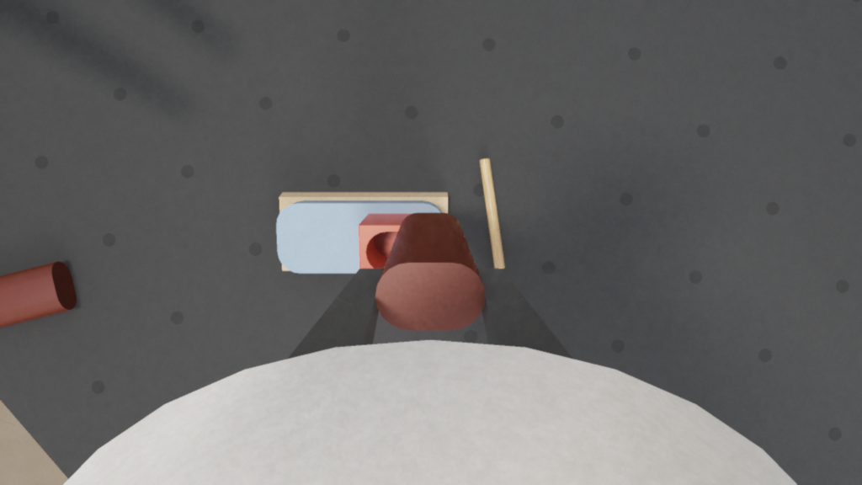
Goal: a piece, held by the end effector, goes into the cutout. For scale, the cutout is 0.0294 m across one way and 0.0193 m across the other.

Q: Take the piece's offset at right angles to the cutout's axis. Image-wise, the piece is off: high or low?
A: High

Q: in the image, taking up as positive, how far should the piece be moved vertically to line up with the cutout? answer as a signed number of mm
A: -10.4 mm

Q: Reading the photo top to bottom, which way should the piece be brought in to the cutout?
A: Toward the bottom

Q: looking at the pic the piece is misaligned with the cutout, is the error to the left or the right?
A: to the right

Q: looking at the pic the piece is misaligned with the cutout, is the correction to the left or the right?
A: to the left

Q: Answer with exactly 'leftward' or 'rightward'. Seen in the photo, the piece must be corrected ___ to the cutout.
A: leftward
